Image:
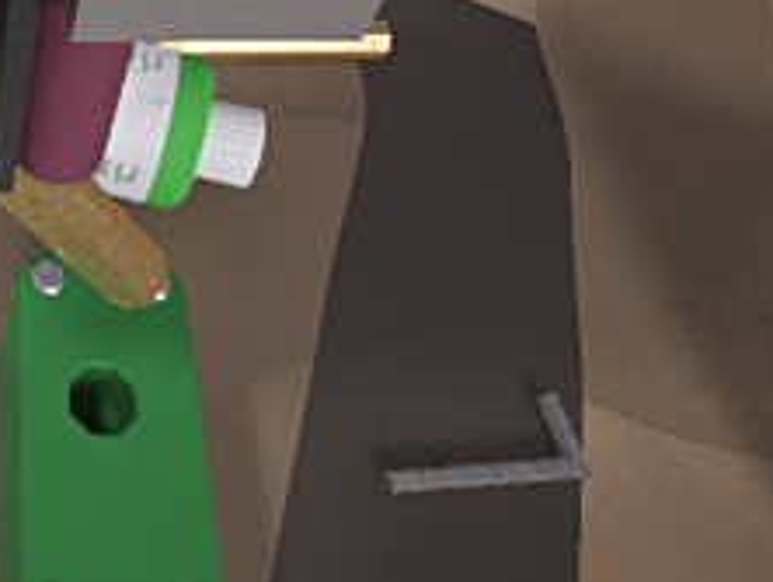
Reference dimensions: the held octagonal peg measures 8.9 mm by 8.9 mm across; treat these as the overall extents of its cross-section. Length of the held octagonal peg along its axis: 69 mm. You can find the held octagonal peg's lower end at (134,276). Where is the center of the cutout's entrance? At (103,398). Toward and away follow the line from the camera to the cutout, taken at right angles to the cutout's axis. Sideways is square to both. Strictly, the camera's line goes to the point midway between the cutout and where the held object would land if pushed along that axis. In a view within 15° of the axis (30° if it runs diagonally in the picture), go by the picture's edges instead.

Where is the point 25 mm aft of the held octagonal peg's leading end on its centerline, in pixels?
(55,198)

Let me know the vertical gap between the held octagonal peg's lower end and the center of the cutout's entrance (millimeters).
32 mm

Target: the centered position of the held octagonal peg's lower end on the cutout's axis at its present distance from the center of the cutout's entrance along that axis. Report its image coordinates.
(146,326)

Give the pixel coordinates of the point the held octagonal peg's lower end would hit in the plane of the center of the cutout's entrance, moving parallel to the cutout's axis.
(94,355)

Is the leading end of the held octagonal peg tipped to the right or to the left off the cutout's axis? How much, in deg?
right, 27°

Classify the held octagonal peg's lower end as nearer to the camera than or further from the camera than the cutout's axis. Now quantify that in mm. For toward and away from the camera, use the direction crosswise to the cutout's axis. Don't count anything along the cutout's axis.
further, 5 mm

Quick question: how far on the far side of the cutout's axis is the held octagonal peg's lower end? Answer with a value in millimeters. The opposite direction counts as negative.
5

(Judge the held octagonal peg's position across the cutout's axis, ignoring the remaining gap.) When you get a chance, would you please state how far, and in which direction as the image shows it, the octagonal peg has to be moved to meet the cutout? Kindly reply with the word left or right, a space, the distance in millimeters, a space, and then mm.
right 4 mm
